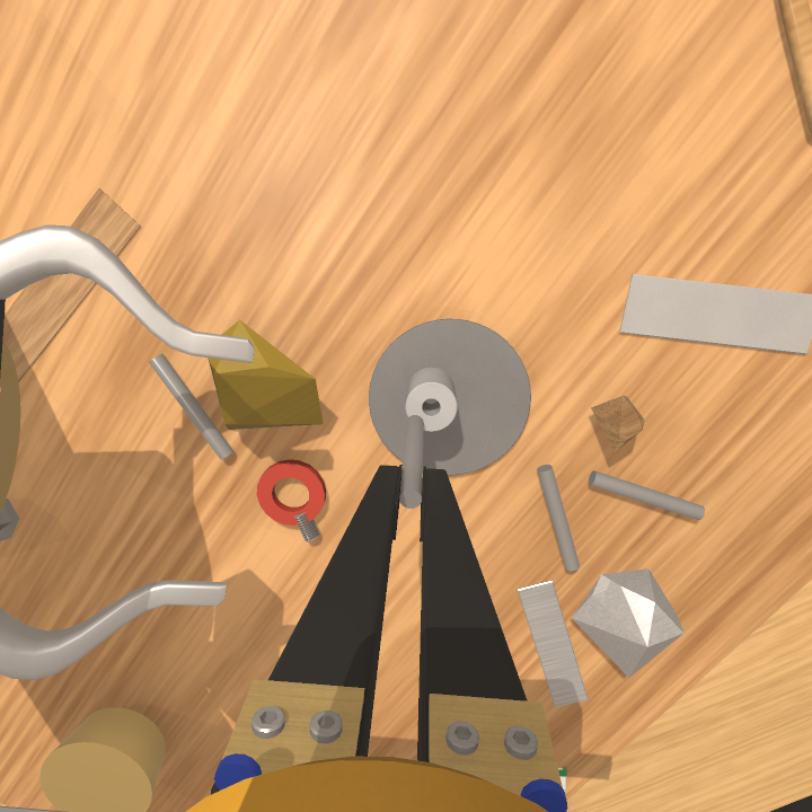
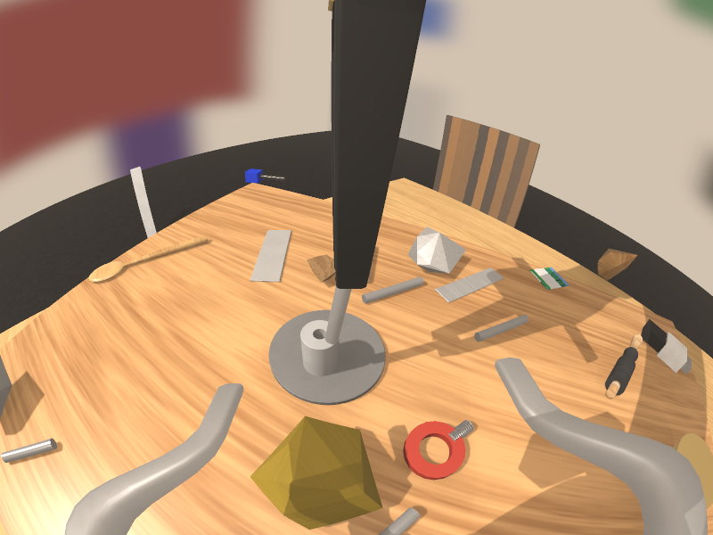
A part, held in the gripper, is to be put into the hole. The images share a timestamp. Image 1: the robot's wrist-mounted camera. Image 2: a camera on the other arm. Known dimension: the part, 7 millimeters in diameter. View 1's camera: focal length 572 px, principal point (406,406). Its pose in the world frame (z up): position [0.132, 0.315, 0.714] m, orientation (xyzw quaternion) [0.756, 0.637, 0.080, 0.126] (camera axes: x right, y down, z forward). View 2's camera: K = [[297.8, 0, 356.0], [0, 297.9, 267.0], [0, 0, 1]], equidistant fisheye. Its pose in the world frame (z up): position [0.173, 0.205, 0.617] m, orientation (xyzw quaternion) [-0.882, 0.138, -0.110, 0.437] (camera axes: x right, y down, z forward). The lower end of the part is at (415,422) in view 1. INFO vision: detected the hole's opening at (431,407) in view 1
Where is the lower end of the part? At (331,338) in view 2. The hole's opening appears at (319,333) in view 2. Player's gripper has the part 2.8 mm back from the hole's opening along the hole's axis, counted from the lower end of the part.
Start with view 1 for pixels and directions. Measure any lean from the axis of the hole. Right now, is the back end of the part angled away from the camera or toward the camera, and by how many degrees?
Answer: Away from the camera, 7.6 degrees

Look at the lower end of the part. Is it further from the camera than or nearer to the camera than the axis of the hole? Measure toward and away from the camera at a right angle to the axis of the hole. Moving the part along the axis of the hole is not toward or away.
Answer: further
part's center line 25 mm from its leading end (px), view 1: (413,453)
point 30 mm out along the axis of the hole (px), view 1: (431,433)
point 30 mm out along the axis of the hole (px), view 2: (319,291)
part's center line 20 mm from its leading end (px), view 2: (338,311)
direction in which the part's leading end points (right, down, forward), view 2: [-0.20, 0.80, 0.57]
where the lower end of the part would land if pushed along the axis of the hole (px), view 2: (331,342)
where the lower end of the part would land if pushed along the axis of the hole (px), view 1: (415,420)

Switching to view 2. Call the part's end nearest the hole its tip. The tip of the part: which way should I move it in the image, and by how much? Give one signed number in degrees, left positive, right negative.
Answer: -7.6°
